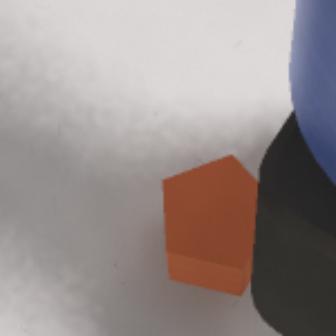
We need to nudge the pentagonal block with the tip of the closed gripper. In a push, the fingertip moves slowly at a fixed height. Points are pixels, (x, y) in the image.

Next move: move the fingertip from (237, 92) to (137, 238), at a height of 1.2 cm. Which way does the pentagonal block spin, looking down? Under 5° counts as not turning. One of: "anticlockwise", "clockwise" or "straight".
anticlockwise
